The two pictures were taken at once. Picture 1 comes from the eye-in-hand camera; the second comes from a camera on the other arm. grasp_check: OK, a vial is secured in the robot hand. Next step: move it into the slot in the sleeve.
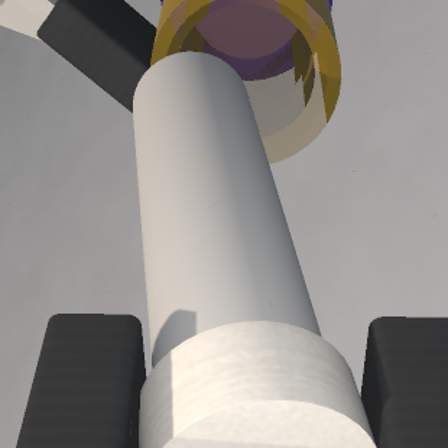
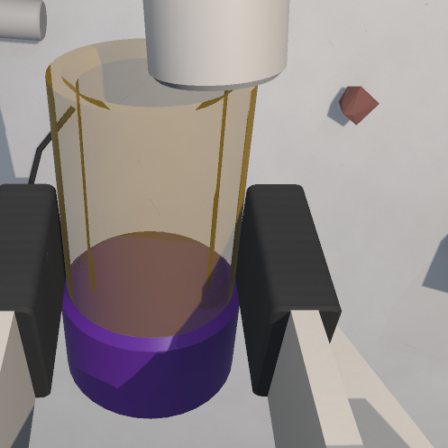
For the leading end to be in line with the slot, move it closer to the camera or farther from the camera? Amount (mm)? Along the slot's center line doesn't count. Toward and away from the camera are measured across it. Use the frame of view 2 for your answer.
Farther, 3.9 mm
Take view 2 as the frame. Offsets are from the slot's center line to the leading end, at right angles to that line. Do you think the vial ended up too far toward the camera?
Yes
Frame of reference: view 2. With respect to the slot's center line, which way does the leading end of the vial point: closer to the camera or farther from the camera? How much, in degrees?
Closer, 5.5°
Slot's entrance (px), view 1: (246, 79)
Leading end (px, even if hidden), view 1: (191, 107)
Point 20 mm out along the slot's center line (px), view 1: (245, 132)
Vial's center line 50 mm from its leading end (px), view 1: (221, 269)
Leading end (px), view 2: (216, 73)
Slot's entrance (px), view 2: (152, 70)
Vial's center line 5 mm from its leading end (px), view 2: (216, 37)
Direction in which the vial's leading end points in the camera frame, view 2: [0.07, 0.86, 0.51]
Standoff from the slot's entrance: 1.3 mm
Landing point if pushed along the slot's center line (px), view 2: (216, 82)
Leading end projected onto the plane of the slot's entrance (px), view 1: (191, 103)
